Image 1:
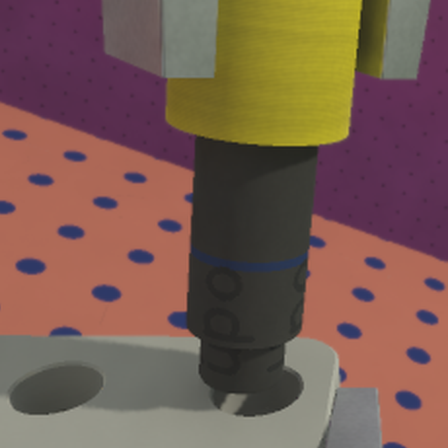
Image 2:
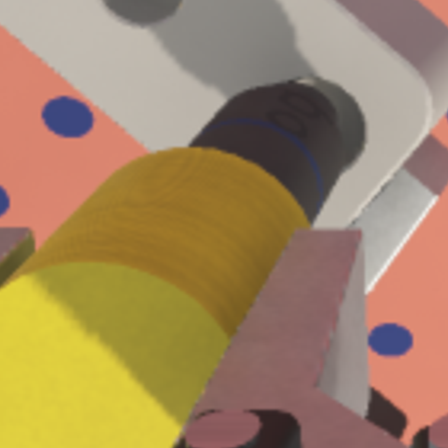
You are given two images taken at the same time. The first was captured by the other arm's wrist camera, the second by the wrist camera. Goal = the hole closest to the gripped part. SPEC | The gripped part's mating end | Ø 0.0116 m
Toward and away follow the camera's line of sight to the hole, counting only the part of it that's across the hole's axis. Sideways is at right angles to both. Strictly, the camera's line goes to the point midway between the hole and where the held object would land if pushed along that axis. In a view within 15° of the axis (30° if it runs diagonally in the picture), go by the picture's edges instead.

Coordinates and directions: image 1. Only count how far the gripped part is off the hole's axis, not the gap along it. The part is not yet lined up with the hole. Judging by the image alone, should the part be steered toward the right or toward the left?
Toward the right

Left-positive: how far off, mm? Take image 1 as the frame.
2.0 mm

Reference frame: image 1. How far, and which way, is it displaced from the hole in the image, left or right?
2.0 mm left

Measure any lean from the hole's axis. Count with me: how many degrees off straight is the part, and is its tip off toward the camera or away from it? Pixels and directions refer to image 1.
4 degrees, toward the camera.

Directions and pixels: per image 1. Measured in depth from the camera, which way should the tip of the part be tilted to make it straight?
Away from the camera

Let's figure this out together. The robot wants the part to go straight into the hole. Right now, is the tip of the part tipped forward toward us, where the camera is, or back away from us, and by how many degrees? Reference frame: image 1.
Forward toward us, 4 degrees.

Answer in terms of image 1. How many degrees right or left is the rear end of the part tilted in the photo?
8° right.

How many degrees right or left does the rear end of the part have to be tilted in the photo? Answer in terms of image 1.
8° left.
